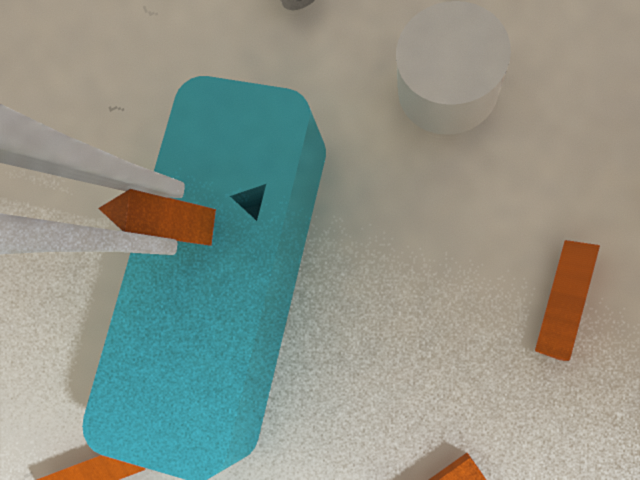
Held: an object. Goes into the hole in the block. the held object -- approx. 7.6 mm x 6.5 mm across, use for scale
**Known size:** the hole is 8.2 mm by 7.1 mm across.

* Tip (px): (205, 226)
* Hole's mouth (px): (250, 200)
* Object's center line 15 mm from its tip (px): (158, 217)
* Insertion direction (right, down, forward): [0.15, 0.19, 0.97]
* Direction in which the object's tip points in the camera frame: [0.40, 0.09, 0.91]
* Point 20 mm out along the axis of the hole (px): (220, 170)
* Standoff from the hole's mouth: 1.1 mm
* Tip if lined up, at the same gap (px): (249, 198)
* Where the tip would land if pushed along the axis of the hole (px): (207, 227)
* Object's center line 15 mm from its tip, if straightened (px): (177, 209)
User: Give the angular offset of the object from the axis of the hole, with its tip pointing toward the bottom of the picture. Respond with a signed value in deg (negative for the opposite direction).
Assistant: -5.2
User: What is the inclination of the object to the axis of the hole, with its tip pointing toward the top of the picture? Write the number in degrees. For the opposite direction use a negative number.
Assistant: 5.2
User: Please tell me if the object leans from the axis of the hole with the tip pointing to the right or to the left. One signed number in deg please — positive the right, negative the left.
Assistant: 14.8
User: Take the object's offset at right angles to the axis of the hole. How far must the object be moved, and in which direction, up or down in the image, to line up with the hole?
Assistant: 5.6 mm up
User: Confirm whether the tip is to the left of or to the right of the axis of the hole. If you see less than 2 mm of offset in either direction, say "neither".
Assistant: Left
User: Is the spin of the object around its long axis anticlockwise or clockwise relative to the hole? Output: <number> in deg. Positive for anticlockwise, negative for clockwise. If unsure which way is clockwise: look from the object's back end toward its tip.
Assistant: 4.5
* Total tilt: 15.7 degrees
